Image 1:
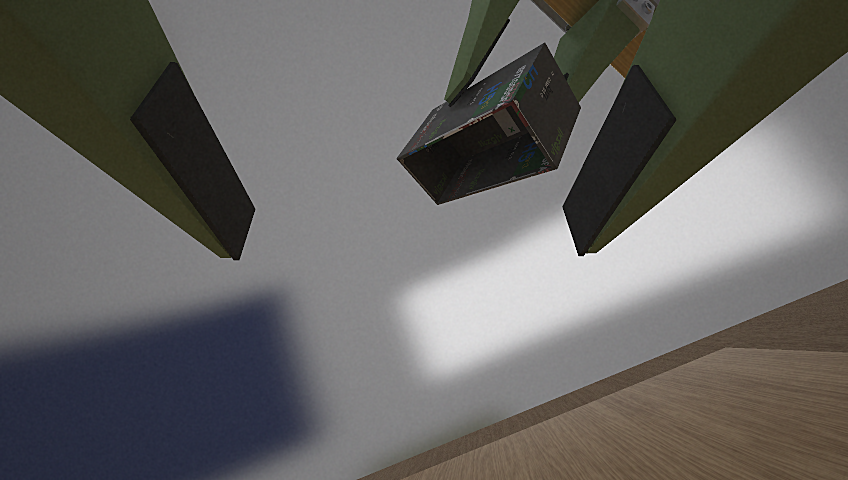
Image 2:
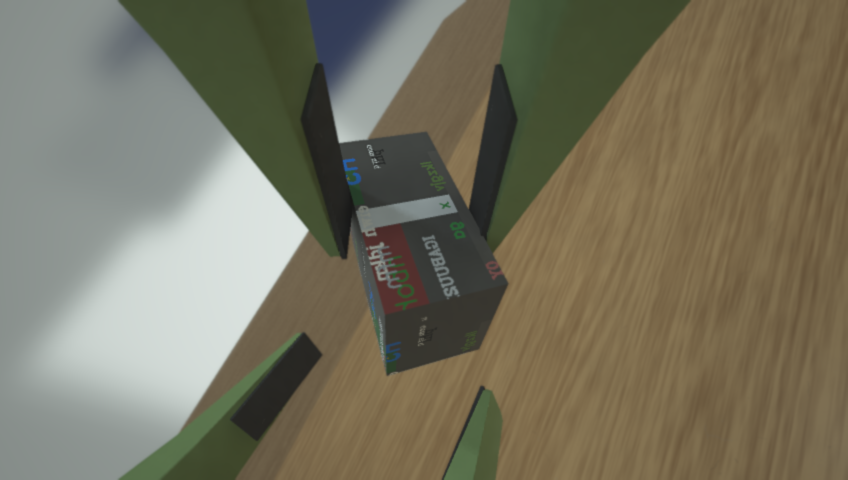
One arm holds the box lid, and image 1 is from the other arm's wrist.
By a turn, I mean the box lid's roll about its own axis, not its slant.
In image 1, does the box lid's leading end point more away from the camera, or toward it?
Toward
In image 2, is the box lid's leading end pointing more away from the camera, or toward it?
Away
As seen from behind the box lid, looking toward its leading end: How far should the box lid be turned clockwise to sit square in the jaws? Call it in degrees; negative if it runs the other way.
16
